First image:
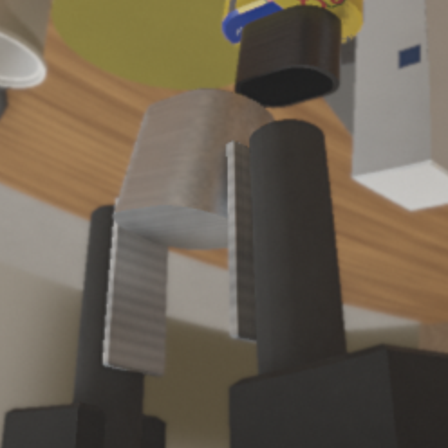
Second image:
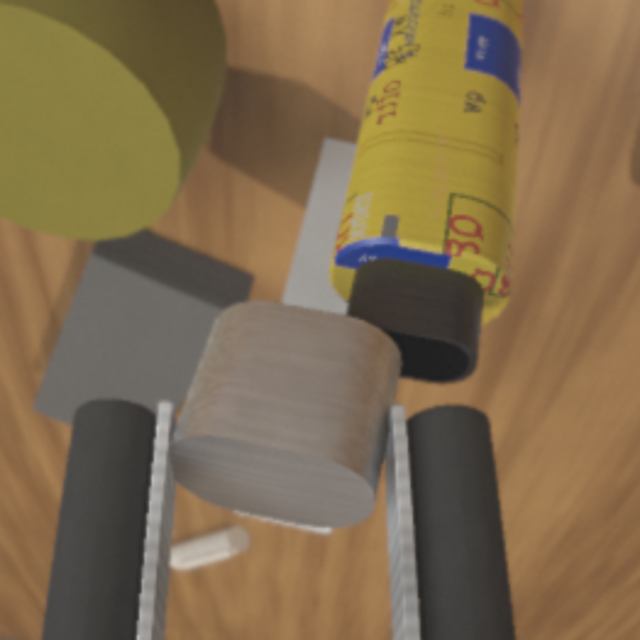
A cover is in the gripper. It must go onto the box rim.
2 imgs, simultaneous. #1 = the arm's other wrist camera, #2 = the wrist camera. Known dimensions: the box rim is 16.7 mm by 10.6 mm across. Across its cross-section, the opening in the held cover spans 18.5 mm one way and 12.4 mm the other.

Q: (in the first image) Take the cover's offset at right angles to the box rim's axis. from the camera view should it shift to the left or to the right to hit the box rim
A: to the right
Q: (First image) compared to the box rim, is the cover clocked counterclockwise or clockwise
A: counterclockwise
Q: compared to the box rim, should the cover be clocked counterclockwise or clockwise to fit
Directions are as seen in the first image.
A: clockwise
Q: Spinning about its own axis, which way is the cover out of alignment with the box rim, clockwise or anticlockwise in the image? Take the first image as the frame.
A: It's out anticlockwise.
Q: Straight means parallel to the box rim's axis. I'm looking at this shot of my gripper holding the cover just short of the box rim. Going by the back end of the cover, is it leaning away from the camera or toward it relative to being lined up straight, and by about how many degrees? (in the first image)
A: Toward the camera, 2.7°
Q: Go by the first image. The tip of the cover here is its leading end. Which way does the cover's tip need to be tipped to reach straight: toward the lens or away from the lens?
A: Toward the lens, by 2.7°.
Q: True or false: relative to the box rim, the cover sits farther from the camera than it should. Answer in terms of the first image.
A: True
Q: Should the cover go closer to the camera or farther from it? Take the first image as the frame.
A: Closer
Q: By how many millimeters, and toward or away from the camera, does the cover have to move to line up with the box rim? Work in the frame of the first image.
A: 6 mm toward the camera.
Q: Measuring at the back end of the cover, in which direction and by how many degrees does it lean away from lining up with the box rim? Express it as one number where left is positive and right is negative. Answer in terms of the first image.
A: +4.4°
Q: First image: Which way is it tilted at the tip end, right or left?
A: right
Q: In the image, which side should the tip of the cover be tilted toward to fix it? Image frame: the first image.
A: Left
